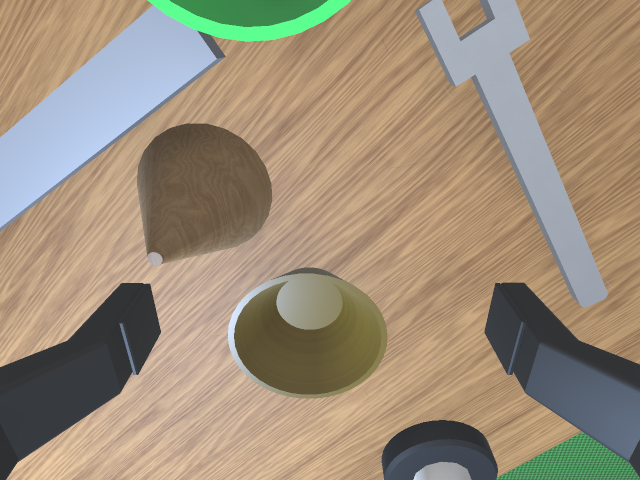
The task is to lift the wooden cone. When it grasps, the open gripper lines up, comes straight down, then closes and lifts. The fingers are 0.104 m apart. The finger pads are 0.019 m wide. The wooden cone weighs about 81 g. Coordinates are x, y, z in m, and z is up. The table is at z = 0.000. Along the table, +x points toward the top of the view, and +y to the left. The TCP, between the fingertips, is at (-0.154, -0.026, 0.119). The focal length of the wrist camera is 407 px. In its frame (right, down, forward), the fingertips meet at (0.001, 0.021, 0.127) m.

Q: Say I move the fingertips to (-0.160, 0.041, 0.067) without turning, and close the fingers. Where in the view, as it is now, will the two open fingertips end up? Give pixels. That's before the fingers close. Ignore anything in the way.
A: (48, 247) and (287, 246)

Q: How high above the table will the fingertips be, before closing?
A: 0.067 m

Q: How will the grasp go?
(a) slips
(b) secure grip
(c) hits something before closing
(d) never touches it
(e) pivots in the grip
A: b

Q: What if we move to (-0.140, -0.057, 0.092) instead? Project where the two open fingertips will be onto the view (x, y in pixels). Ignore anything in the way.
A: (264, 230) and (556, 230)

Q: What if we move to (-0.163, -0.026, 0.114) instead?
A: (166, 322) and (478, 322)

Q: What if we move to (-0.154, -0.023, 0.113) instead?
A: (152, 297) and (471, 297)

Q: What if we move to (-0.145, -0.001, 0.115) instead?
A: (76, 279) and (410, 278)

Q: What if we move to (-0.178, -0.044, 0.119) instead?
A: (222, 365) and (529, 366)

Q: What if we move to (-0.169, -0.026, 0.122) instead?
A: (160, 352) and (481, 352)
